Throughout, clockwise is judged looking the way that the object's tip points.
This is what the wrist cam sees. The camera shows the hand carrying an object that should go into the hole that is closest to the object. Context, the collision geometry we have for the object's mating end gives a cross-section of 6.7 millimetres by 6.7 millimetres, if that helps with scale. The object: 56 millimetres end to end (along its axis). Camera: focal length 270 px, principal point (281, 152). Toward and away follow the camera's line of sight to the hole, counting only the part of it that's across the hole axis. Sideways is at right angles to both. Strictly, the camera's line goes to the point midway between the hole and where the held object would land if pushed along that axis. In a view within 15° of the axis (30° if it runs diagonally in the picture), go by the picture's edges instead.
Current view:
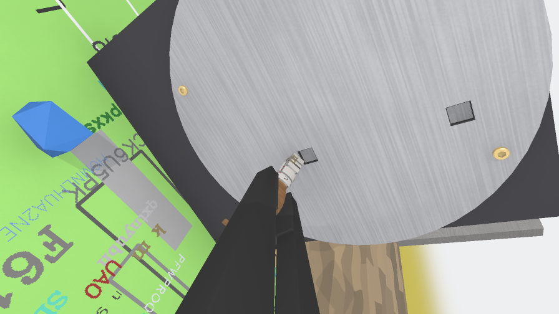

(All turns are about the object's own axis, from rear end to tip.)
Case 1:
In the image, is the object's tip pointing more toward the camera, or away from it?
away
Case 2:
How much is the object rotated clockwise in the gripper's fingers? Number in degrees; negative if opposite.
-21
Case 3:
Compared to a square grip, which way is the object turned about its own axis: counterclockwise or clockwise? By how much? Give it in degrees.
counterclockwise, 21 deg
